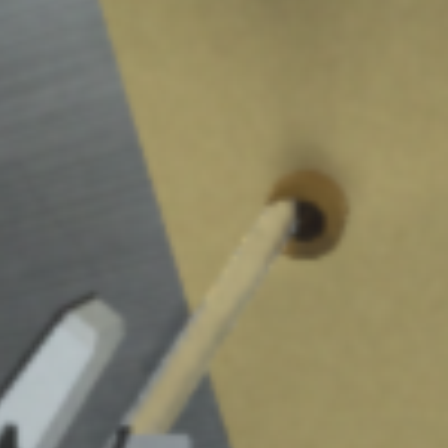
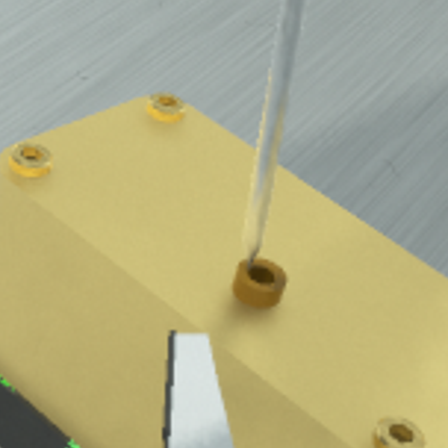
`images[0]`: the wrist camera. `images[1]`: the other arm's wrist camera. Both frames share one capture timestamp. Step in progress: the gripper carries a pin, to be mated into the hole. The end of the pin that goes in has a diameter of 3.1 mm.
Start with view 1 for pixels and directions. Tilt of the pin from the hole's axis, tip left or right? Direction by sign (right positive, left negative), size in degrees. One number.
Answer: 7
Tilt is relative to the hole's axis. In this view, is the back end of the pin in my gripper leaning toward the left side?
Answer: Yes
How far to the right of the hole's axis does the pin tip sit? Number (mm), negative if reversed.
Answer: -1.5
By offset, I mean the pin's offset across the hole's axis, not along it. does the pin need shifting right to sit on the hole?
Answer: yes
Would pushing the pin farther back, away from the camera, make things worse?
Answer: No
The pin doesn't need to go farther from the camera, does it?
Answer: Yes, it does.
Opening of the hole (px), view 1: (302, 222)
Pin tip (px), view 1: (292, 200)
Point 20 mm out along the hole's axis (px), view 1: (274, 320)
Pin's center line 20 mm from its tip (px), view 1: (233, 291)
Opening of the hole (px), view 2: (261, 274)
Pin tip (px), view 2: (248, 265)
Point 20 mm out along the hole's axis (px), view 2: (298, 158)
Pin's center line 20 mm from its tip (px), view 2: (268, 152)
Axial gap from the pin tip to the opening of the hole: 0.2 mm
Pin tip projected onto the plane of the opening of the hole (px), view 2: (248, 266)
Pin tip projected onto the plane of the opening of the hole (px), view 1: (292, 200)
